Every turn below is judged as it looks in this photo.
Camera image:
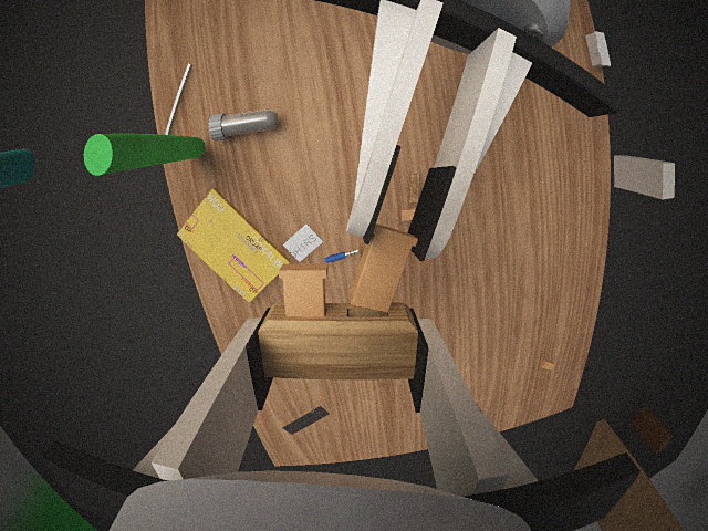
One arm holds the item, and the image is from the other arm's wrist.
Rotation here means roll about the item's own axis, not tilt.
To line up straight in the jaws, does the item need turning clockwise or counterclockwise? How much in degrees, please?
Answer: clockwise, 9°
